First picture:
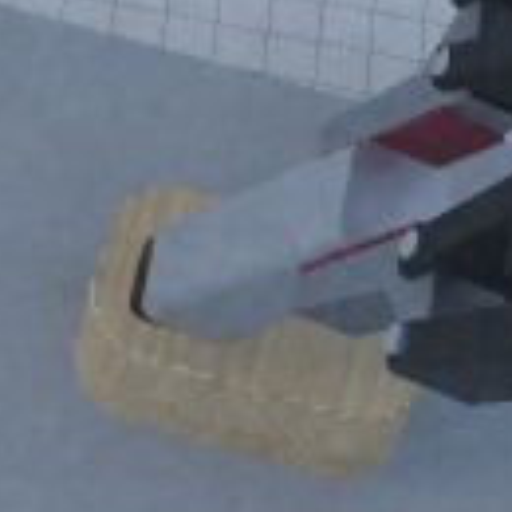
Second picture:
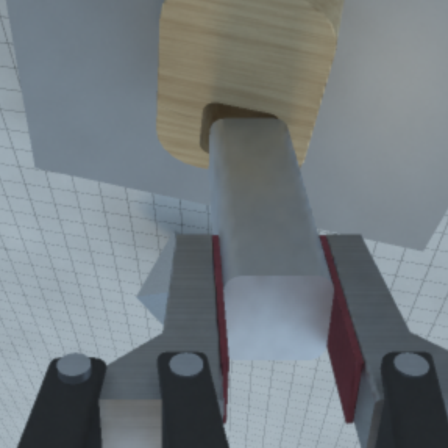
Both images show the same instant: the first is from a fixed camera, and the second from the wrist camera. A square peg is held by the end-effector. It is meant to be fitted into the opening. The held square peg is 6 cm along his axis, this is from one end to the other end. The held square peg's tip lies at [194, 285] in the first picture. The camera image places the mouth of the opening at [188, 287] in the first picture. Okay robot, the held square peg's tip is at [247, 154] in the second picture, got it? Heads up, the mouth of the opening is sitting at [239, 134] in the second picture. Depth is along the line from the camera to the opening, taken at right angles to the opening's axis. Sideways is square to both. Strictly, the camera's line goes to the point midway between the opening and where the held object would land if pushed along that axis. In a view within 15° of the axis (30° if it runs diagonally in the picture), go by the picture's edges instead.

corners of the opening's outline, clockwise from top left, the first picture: [146, 229], [251, 258], [231, 346], [125, 316]
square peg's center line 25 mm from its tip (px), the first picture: [274, 253]
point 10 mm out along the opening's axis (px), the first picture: [199, 256]
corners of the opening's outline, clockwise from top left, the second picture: [203, 99], [284, 116], [272, 167], [198, 151]
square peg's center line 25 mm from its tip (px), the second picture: [257, 210]
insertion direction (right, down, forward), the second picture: [0.23, -0.80, 0.55]
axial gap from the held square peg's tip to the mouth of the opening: 6 mm
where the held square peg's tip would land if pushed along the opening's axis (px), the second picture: [252, 136]
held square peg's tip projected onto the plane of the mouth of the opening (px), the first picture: [188, 302]

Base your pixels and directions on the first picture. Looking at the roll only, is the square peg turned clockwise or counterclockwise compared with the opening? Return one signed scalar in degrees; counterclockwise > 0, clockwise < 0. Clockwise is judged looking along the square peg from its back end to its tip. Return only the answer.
+5.3

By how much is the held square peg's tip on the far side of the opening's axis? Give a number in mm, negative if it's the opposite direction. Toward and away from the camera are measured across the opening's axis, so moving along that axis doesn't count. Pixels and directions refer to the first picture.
-3

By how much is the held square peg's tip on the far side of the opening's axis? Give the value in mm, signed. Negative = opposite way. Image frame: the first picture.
-3

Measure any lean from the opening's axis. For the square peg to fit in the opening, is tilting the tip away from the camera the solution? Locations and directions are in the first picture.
No

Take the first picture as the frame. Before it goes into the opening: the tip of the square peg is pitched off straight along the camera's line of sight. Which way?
Away from the lens

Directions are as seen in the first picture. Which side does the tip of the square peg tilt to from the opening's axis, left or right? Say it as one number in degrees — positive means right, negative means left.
-24.8

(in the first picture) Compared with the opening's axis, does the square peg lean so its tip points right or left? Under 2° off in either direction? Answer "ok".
left

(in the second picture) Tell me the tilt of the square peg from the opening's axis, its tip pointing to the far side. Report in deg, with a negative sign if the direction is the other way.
+24.9
